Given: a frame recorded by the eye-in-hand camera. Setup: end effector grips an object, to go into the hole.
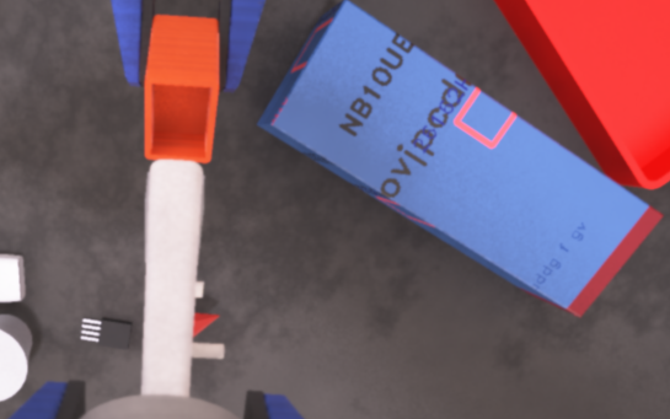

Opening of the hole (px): (179, 123)
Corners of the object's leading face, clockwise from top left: (156, 166), (196, 168), (192, 213), (155, 211)
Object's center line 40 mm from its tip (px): (165, 384)
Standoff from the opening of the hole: 19.3 mm
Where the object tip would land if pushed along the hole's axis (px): (179, 126)

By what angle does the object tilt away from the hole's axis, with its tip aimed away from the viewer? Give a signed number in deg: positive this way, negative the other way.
0

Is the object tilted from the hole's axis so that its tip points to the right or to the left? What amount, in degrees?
Left, 1 degree

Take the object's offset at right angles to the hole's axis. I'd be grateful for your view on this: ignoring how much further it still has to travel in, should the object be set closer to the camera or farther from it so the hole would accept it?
closer
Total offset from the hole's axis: 0.8 mm
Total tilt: 1 degree
